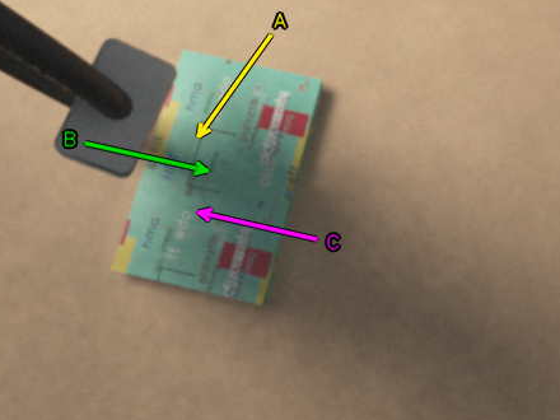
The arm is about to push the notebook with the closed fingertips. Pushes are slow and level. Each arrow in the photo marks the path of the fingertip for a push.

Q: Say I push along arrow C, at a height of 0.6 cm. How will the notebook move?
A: It slides, and turns clockwise by about 30° (seen from above).
